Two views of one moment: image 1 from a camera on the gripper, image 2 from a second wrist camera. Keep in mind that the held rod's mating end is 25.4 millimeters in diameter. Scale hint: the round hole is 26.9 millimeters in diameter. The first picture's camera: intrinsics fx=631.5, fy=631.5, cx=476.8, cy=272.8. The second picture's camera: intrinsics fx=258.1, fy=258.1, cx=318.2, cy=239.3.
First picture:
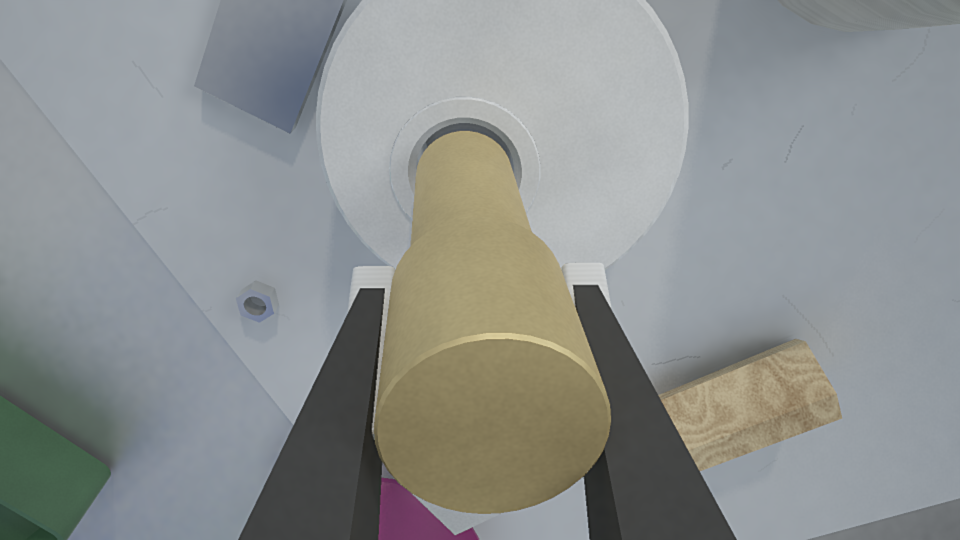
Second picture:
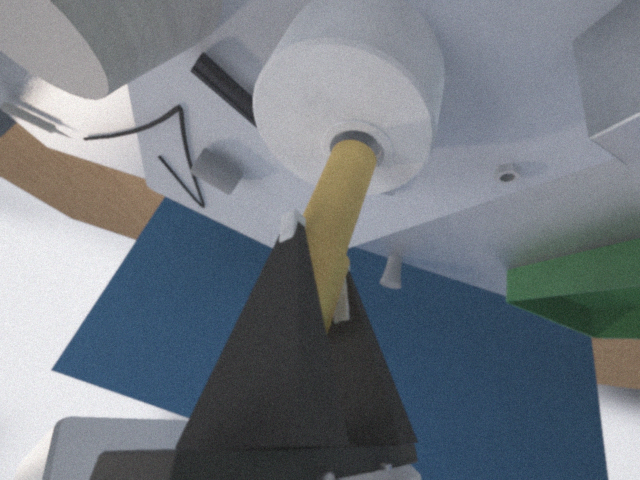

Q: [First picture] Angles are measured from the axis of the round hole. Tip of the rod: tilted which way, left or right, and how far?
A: 4° to the left
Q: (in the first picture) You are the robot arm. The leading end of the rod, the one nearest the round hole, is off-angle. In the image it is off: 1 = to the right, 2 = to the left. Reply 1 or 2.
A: 2
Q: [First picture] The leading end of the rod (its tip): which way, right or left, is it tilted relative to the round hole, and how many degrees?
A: Left, 4°
